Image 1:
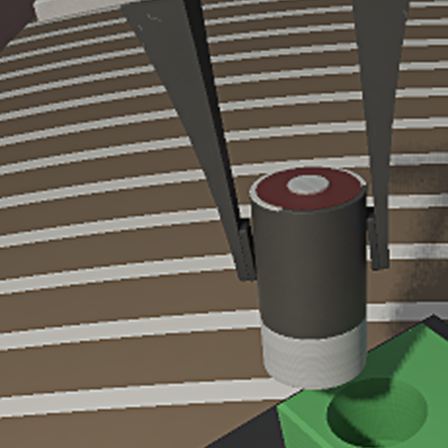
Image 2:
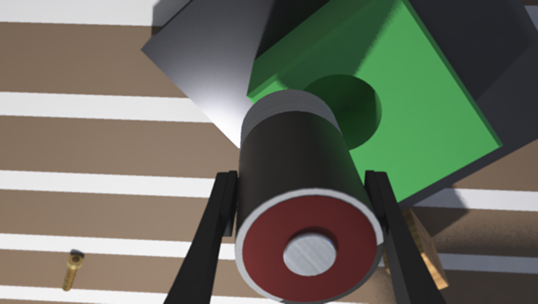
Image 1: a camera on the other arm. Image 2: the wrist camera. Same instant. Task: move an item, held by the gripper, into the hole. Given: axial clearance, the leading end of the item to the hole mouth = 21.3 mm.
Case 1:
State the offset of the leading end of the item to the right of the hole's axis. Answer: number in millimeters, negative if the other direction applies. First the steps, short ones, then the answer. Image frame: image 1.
Tip at (315, 359), hole at (376, 411)
Gap along the axis ≈ 21.3 mm
Pushed straight in, it lands at (323, 406)
Its miss has a component of 52.5 px to the left
Scale that way ≈ 2.98 px/mm
Offset = 52.5 / 2.98 = 17.6 mm
So: -17.6

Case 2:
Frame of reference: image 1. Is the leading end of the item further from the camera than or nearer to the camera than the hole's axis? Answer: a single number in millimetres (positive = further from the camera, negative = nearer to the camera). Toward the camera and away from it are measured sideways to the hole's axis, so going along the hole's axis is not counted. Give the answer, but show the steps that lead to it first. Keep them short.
Image 1: tip at (315, 359), hole at (376, 411)
Image 2: tip at (288, 134), hole at (337, 115)
Let g be the gap along the axis, d the offset away from image 1's camera, and s the offset to the right in image 1
s ≈ -17.6 mm
In image 1 it looks 19.0 mm out along the axis: 0.72 g + 0.7 d + 0.03 s = 19.0
In image 2 it looks 3.7 mm out along the axis: 0.48 g - 0.88 d + 0.07 s = 3.7
Solving: g = 21.3 mm, d = 6.0 mm
So: 6.0

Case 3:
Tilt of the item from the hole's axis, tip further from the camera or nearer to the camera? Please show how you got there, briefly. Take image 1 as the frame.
Tip at (315, 359)
50 mm back along its center line: (309, 220)
If it were straight, that would be at (293, 229)
The difference has a component of 7.5 px further from the camera
At about 1.79 px/mm, that's 7.5 / 1.79 = 4.2 mm
Its back end leans asin(4.2 / 50) = 5° that way, so its tip points nearer to the camera
So: nearer

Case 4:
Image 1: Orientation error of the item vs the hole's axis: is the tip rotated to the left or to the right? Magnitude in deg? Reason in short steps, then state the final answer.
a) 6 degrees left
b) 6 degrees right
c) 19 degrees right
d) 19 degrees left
Tip at (315, 359)
50 mm back along its center line: (309, 220)
If it were straight, that would be at (293, 229)
The difference has a component of 17.1 px to the right
At about 3.51 px/mm, that's 17.1 / 3.51 = 4.9 mm
Its back end leans asin(4.9 / 50) = 6° that way, so its tip points to the left
So: a
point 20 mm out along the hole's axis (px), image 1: (372, 366)
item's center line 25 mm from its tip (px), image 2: (295, 171)
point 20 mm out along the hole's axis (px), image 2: (341, 142)
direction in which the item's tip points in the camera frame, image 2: [-0.03, -0.46, 0.89]
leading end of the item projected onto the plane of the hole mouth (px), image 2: (289, 106)

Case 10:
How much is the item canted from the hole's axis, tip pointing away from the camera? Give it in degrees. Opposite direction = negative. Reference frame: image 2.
5

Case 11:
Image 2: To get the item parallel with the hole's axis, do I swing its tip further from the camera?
no
